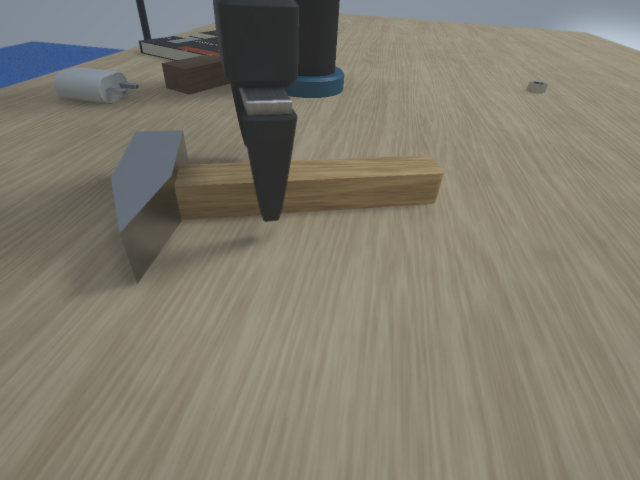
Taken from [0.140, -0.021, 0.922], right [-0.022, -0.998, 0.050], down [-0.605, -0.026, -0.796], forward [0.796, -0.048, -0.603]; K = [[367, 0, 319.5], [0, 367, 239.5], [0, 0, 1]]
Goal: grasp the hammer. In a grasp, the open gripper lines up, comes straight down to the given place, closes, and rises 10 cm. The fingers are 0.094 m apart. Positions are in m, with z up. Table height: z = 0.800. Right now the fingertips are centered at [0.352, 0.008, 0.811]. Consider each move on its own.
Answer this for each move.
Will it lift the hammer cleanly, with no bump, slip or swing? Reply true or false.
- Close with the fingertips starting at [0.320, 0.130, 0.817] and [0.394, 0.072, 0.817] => false
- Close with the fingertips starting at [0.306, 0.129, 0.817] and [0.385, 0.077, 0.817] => false
